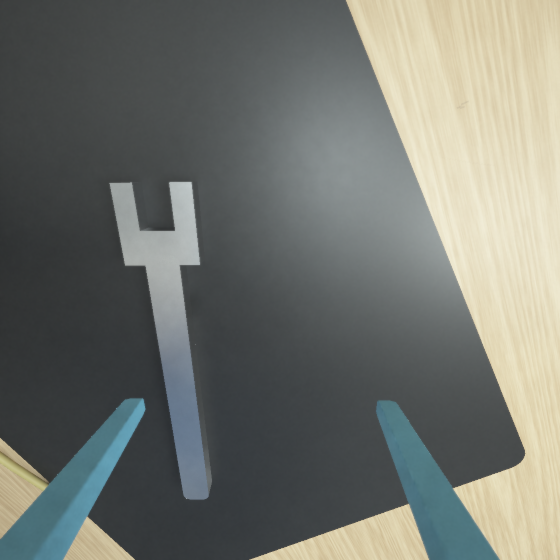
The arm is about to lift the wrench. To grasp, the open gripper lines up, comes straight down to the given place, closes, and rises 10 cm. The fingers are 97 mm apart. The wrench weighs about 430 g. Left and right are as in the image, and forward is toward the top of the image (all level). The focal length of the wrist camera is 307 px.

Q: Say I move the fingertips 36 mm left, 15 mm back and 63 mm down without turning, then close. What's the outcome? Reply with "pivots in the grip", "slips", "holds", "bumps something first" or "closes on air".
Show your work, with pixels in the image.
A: Open fingertips: (133, 351) and (287, 352)
Their height above the table: 7 mm
Way in: clear.
The fingers overlap it by 4 mm from their tips.
Width at the pads: 18 mm
Once gripped, the pads press on it head-on.
Weight: about 430 g
Center of mass: (178, 352), 1 mm horizontally from the middle of where it's gripped
The pads can hold that.
Answer: holds
